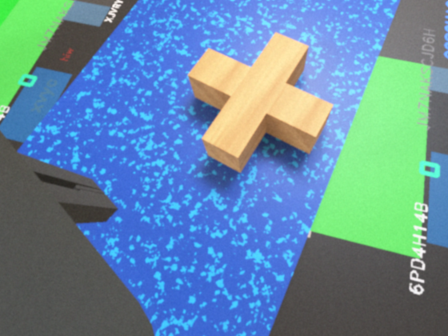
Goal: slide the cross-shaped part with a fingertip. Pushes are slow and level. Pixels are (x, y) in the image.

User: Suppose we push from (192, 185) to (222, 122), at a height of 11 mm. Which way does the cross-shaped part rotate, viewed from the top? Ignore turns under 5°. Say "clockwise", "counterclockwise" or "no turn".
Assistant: clockwise
